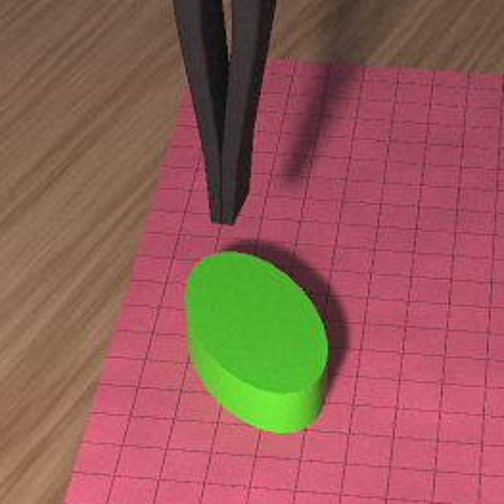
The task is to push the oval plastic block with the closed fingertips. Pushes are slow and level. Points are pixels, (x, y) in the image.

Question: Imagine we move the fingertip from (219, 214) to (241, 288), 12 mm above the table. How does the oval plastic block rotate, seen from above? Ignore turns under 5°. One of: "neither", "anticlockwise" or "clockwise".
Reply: neither
